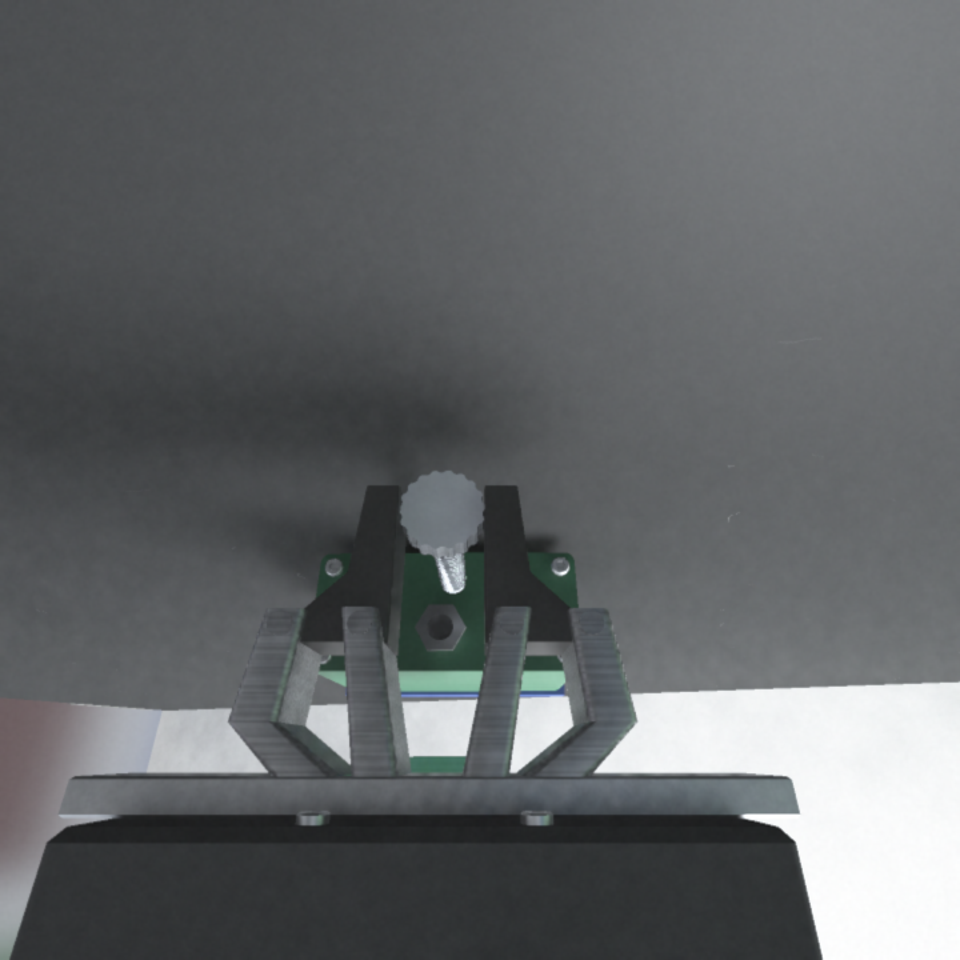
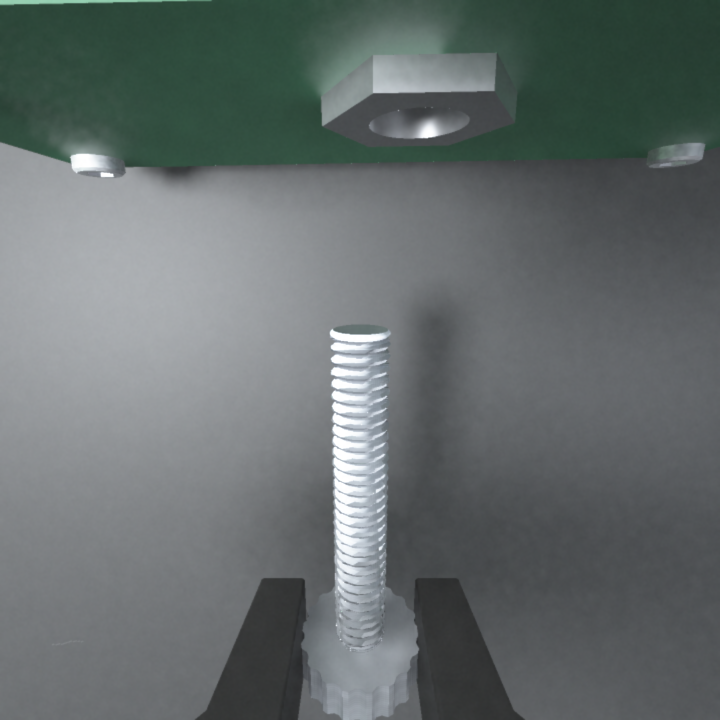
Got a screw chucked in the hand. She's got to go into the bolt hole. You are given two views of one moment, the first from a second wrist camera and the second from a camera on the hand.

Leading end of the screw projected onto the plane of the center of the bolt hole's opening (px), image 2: (357, 152)
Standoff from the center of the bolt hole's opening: 20.6 mm
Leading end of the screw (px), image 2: (360, 329)

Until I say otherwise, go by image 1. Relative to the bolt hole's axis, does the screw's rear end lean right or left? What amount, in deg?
1.0° right

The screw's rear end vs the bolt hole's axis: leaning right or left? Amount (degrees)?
1.0° right

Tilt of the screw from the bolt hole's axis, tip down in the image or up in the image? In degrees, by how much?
0.0°

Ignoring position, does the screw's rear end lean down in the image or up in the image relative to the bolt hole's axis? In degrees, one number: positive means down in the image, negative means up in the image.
0.0
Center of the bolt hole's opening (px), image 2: (418, 124)
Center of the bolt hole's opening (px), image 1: (440, 626)
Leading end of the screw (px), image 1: (453, 581)
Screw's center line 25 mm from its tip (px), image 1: (449, 554)
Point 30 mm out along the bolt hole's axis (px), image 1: (431, 604)
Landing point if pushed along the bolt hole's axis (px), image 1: (457, 598)
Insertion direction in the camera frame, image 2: [-0.02, -0.96, -0.27]

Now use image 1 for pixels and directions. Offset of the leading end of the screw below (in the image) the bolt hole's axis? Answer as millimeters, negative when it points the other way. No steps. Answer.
-9.8
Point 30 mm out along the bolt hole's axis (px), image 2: (412, 429)
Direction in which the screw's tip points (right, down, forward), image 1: [0.00, 0.46, 0.89]

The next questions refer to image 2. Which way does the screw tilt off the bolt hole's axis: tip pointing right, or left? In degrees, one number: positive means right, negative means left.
1.0
